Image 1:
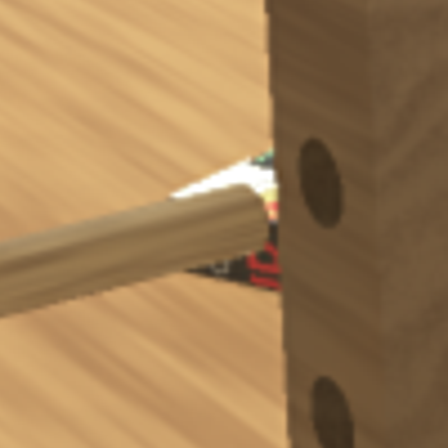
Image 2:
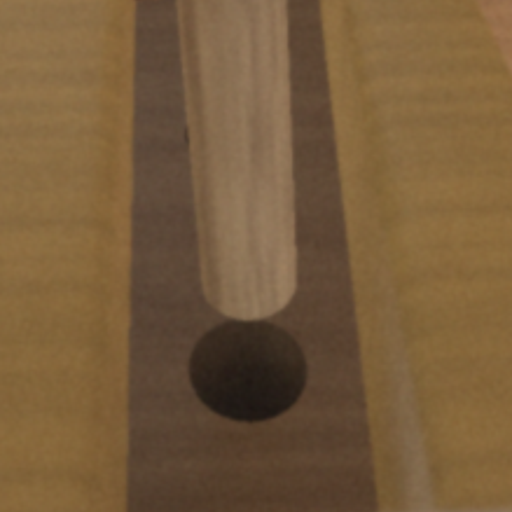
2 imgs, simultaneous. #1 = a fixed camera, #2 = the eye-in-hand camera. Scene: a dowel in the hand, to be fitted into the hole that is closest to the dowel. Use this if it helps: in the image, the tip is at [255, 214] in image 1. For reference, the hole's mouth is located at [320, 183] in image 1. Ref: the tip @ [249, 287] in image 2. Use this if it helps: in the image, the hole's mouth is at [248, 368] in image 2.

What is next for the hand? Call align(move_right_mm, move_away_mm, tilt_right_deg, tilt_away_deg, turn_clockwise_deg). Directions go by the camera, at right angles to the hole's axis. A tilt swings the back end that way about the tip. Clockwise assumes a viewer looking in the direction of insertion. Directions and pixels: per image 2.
align(0.2, -2.1, 4, 0, 0)
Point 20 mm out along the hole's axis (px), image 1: [163, 216]
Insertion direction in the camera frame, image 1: [0.93, -0.17, 0.32]
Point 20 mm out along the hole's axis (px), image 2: [255, 215]
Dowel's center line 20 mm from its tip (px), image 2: [239, 121]
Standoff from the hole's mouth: 8.4 mm
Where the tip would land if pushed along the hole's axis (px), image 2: [246, 347]
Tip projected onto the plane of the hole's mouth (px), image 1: [321, 201]
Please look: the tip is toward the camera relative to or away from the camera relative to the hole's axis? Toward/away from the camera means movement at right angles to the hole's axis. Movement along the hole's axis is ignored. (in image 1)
Away
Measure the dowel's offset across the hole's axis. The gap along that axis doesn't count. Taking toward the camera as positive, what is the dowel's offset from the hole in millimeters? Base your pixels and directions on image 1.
-0.7 mm
